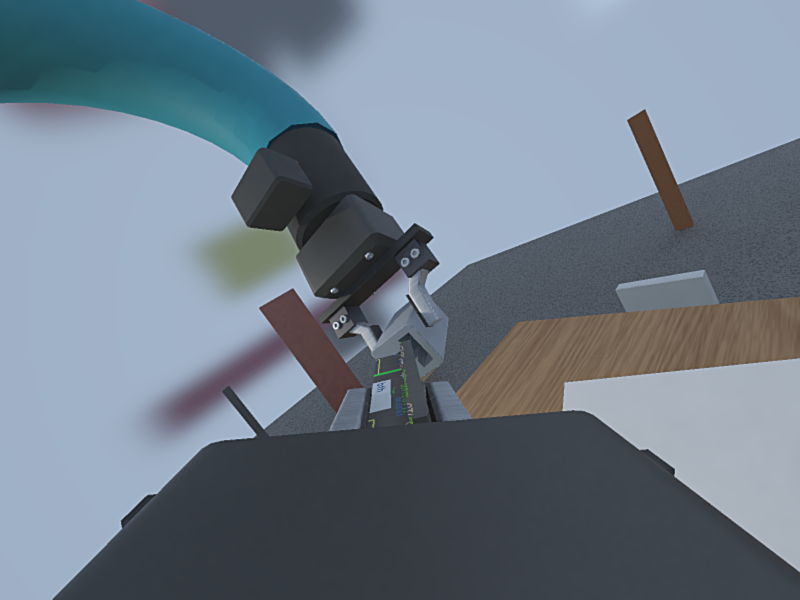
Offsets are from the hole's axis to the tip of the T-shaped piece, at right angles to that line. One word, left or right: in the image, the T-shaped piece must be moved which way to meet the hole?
right
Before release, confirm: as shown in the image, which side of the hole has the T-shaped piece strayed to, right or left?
Left
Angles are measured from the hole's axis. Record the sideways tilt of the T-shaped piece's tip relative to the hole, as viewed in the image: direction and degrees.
Left, 10°
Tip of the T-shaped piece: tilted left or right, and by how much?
Left by 10°
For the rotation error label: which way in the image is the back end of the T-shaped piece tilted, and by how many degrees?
Right, 10°
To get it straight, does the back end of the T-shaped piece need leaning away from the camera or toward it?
Away from the camera
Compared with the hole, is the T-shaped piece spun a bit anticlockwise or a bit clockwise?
clockwise
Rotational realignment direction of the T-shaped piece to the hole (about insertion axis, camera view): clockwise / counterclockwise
counterclockwise
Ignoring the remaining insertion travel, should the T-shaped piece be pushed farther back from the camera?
Yes.
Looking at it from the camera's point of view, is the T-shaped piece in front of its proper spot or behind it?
front
